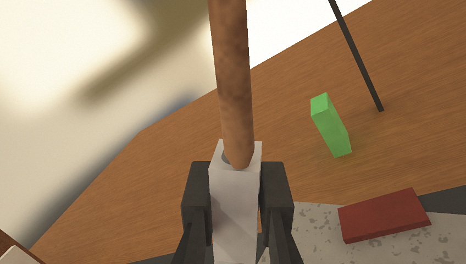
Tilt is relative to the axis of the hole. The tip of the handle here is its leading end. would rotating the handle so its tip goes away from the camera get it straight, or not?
yes
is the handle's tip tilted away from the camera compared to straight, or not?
no
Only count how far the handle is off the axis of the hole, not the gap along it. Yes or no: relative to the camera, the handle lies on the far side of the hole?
No
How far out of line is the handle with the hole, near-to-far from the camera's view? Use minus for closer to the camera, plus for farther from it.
-5.2 mm
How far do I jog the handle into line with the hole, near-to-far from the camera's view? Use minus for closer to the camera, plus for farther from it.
+5.2 mm
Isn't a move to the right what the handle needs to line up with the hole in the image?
No
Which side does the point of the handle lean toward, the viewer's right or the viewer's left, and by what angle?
The viewer's right, 5°
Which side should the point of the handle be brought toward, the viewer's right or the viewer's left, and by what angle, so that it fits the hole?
The viewer's left, 5°
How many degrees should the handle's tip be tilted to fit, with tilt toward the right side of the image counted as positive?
-5°
